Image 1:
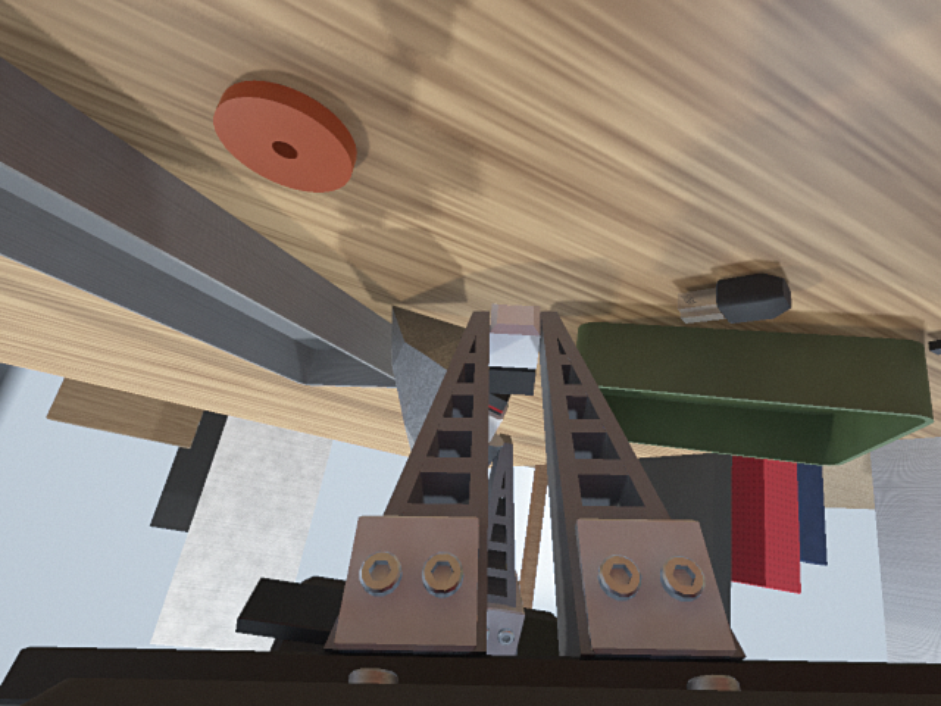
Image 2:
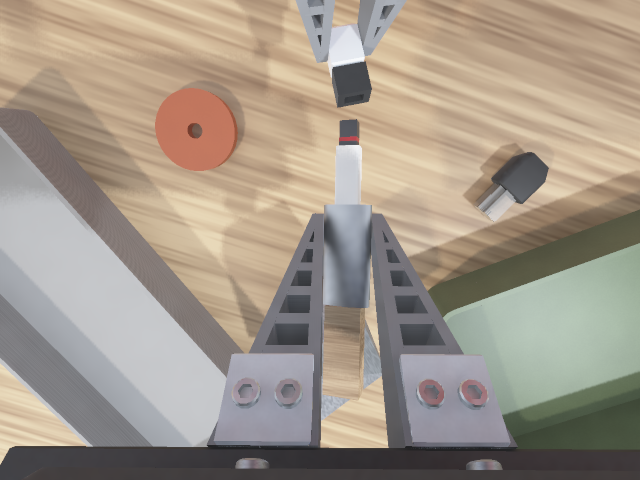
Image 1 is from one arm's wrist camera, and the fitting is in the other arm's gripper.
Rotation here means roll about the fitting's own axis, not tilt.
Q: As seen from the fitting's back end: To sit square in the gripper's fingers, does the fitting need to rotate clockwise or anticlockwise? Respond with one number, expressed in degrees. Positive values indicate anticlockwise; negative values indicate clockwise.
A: -17

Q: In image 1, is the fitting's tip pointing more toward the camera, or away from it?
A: Toward

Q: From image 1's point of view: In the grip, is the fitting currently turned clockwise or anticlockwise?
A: Clockwise

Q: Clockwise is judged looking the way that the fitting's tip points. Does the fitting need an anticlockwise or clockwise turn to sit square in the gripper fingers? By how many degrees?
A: 17° clockwise

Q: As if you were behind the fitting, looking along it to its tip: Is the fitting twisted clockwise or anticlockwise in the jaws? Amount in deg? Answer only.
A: 17° anticlockwise
